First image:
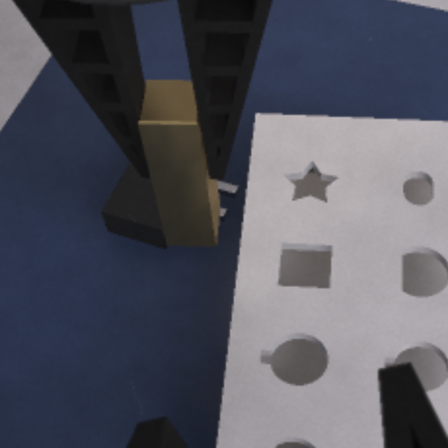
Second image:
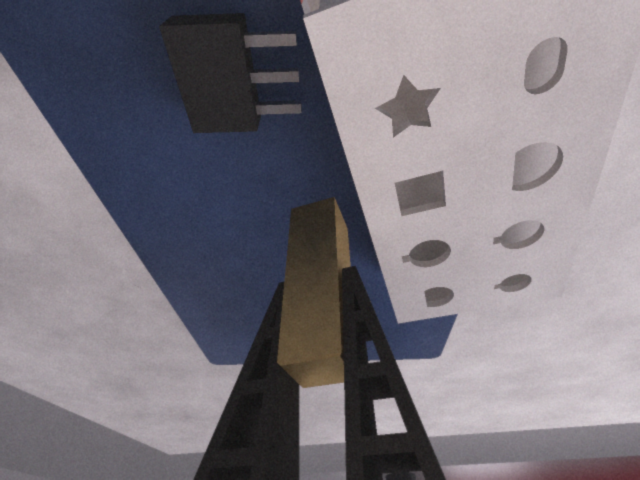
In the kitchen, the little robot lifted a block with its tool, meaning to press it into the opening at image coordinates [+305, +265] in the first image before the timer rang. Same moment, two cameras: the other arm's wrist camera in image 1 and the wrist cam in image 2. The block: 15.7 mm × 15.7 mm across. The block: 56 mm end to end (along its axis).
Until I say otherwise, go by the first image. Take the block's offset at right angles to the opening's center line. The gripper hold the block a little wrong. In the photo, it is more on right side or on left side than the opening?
Left side
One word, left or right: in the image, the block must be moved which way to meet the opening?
right
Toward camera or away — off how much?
13.0 mm away from the camera.
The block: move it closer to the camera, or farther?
Closer
